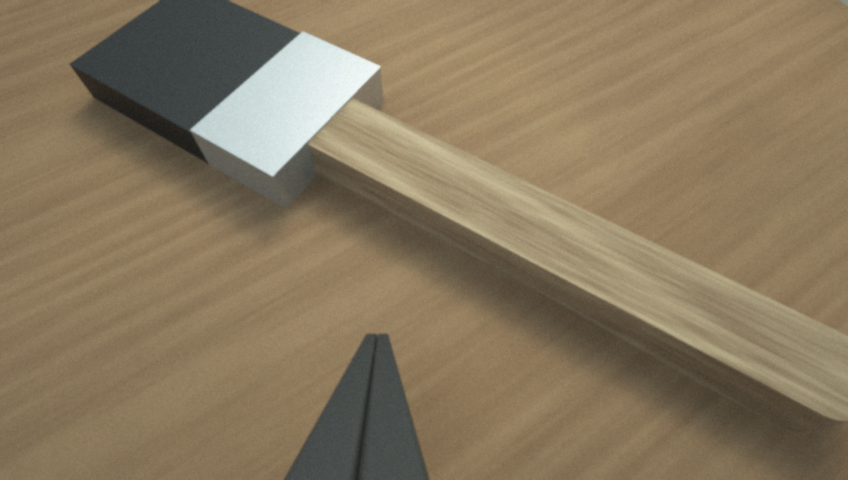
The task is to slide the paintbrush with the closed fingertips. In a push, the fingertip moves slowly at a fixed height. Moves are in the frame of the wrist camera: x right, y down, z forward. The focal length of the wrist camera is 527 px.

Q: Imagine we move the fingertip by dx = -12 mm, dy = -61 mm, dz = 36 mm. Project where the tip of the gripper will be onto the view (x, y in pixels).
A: [344, 93]

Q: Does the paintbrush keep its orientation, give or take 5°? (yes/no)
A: yes
